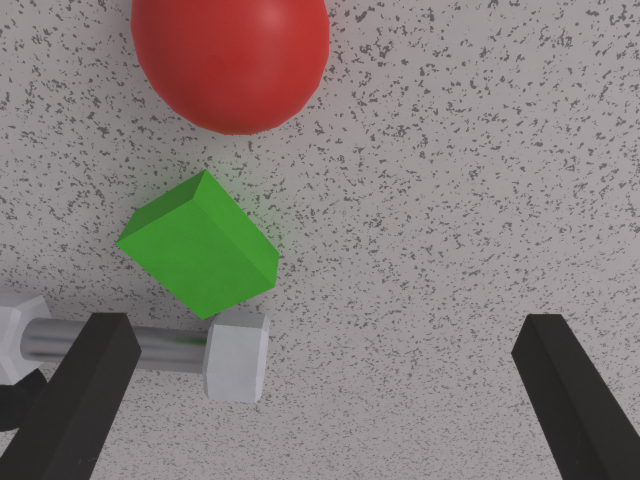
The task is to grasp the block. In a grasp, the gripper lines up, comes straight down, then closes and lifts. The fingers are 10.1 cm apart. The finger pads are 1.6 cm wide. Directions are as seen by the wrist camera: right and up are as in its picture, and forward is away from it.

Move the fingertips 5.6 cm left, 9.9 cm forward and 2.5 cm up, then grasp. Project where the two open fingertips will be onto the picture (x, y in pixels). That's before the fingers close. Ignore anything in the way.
(107, 238) and (312, 239)

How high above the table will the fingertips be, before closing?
1.3 cm

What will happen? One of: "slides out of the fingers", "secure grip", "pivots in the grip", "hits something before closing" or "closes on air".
secure grip
